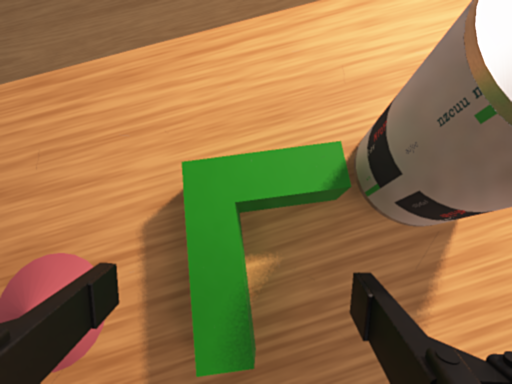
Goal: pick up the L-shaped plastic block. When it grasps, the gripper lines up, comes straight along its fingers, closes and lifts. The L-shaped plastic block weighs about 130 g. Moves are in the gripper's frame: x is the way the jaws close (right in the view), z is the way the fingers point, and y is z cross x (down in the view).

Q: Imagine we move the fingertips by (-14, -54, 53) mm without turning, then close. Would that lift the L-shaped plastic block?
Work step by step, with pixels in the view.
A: Open fingertips: (136, 144) and (304, 148)
Their height above the table: 33 mm
Way in: a finger hits the L-shaped plastic block at (316, 165).
Answer: No.
